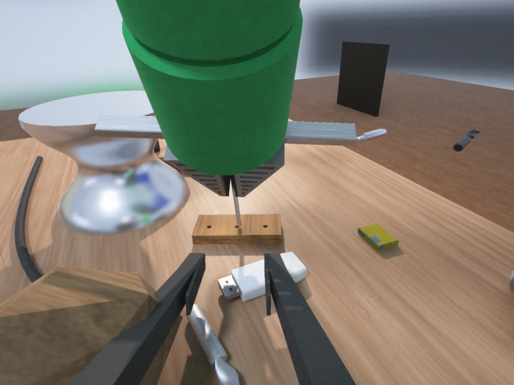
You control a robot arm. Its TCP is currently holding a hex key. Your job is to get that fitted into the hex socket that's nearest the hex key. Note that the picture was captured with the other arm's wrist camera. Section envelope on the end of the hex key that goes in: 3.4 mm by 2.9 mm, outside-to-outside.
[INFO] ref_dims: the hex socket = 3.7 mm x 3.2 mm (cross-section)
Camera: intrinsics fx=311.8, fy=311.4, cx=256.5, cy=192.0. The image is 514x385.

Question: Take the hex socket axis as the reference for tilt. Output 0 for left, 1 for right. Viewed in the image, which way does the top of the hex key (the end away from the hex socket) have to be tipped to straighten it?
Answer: 1
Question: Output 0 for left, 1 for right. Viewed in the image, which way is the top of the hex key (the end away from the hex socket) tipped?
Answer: 0
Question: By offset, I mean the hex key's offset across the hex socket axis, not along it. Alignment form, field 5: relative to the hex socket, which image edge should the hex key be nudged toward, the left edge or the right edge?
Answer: Left edge
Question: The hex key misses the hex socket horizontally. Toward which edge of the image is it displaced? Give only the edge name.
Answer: right
